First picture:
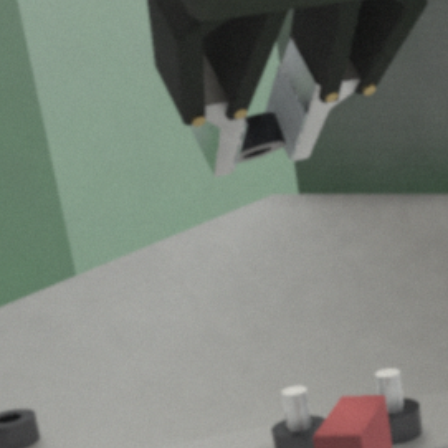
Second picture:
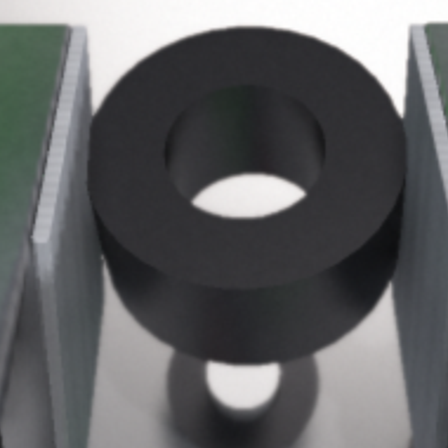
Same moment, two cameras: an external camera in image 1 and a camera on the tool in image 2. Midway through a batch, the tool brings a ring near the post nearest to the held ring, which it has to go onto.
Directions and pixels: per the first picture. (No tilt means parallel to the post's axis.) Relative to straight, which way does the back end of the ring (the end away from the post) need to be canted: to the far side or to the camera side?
Camera side
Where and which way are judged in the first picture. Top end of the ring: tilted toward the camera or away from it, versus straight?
Away
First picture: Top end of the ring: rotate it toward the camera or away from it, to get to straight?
Toward
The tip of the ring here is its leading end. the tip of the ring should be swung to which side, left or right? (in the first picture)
left
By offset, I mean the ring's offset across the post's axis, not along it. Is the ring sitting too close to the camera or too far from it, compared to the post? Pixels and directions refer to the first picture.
Too far
